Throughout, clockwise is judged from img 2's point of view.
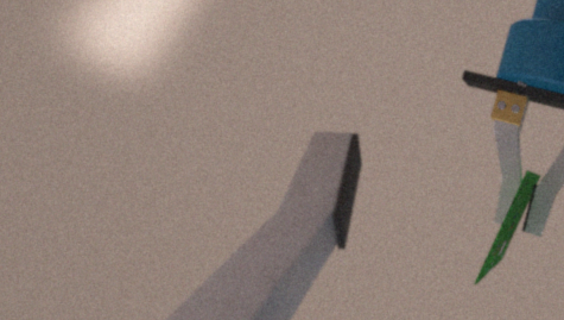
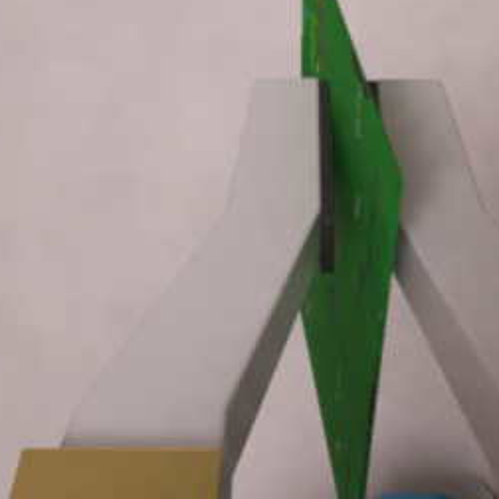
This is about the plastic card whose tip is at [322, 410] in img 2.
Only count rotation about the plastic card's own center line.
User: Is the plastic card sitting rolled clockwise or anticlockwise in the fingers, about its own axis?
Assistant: Anticlockwise
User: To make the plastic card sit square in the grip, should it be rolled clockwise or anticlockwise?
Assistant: Clockwise
